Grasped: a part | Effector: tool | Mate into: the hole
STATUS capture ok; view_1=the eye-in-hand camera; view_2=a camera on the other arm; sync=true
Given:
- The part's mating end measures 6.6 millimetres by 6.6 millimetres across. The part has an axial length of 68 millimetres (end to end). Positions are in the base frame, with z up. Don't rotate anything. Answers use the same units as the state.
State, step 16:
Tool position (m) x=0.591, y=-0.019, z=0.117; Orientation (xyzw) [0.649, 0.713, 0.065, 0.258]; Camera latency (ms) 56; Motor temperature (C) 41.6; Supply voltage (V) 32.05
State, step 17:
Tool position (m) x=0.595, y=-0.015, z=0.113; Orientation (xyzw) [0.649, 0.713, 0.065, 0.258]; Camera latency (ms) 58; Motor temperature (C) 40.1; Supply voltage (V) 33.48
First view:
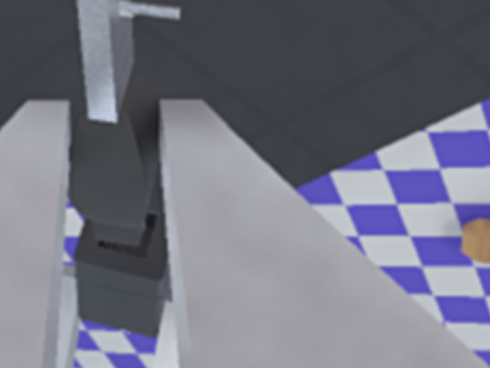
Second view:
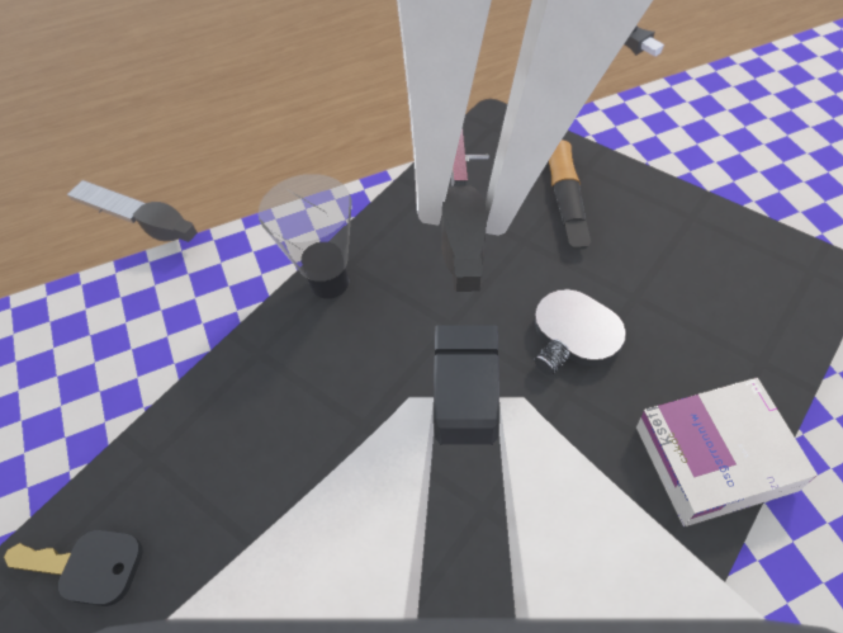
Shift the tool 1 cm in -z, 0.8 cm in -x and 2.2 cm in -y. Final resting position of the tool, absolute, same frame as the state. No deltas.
x=0.587, y=-0.037, z=0.103
